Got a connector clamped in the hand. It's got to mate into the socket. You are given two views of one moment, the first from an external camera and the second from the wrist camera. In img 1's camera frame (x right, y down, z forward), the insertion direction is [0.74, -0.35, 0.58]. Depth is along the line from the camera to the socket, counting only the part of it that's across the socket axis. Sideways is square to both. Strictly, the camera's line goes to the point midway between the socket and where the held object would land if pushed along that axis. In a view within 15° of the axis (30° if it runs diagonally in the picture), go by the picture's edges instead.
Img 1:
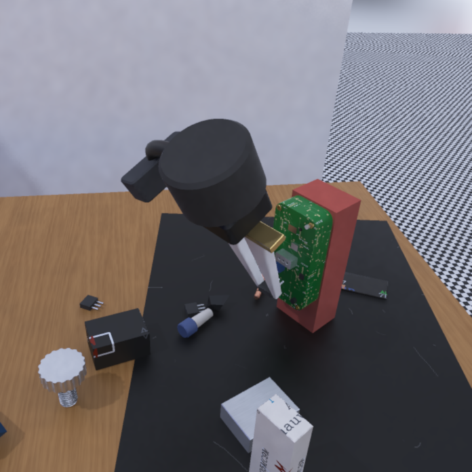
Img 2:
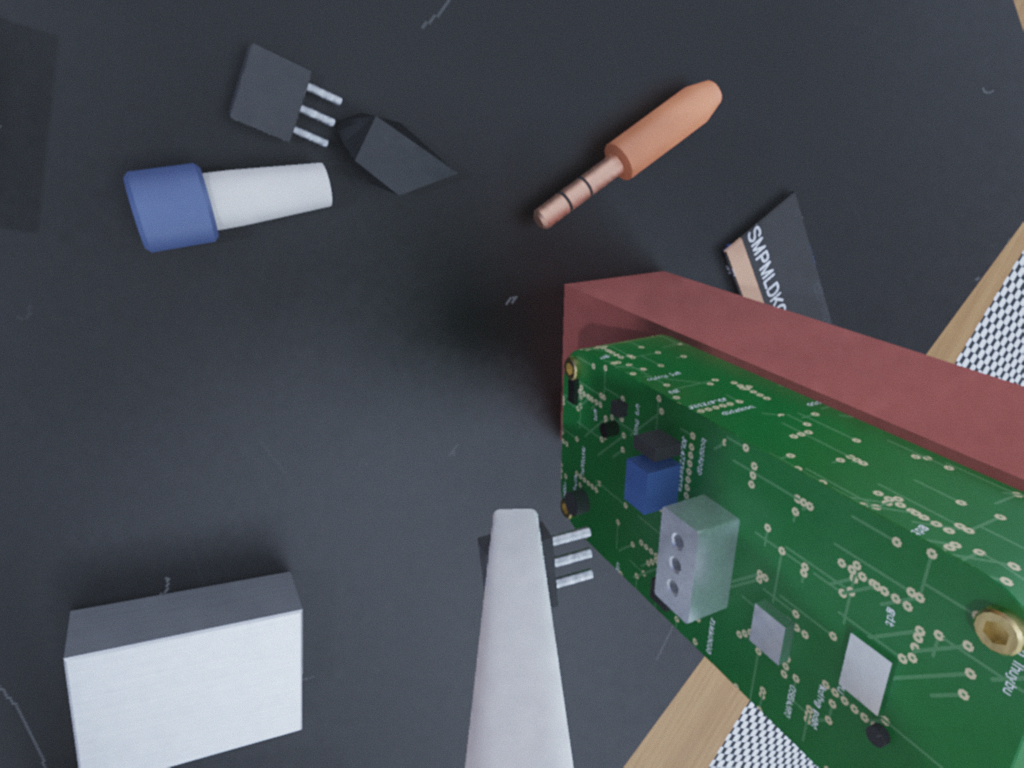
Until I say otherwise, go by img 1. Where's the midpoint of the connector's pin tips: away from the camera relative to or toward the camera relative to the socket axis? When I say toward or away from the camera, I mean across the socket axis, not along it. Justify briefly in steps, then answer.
Img 1: leading end at x=278, y=279, socket at x=282, y=260
Img 2: leading end at x=590, y=552, socket at x=675, y=565
Let g be the gap along the axis, d the offset away from img 1's camera, and s the offset downward in img 1
s ≈ 13.5 mm
In img 1 it looks 12.0 mm out along the axis: 0.78 g + 0.63 d - 0.01 s = 12.0
In img 2 it looks -7.7 mm across the axis (down is positive): -0.99 d + 0.11 s = -7.7
Solving: g = 8.1 mm, d = 9.3 mm
Answer: Away

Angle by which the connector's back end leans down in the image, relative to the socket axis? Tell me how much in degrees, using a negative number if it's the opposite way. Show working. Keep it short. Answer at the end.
Leading end at x=278, y=279
20 mm back along its center line: x=265, y=291
If it were straight, that would be at x=264, y=287
The difference has a component of 3.6 px down in the image
At about 1.07 px/mm, that's 3.6 / 1.07 = 3.4 mm
Its back end leans asin(3.4 / 20) = 10° that way, so its leading end points up in the image
Answer: 10

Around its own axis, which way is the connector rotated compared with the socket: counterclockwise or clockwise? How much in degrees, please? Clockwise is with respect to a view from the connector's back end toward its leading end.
Counterclockwise, 2°

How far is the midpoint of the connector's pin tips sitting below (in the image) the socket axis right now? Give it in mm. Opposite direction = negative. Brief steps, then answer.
Leading end at x=278, y=279, socket at x=282, y=260
Gap along the axis ≈ 8.2 mm
Pushed straight in, it lands at x=284, y=275
Its miss has a component of 14.0 px down in the image
Scale that way ≈ 1.04 px/mm
Offset = 14.0 / 1.04 = 13.5 mm
Answer: 13.5
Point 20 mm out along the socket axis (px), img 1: x=268, y=268
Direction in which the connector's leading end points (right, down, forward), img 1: [0.68, -0.51, 0.53]
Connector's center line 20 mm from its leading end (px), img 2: x=494, y=579
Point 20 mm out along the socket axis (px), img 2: x=582, y=598
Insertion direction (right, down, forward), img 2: [0.89, -0.17, 0.41]
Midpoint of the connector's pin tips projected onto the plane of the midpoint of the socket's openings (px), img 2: x=623, y=541

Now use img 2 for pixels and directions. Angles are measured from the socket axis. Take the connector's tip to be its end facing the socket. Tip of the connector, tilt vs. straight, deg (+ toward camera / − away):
10°

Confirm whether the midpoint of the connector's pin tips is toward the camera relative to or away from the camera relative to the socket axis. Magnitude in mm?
Away, 14.6 mm

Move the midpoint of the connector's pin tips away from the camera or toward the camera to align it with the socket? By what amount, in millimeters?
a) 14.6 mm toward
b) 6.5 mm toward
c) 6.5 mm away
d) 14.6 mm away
a
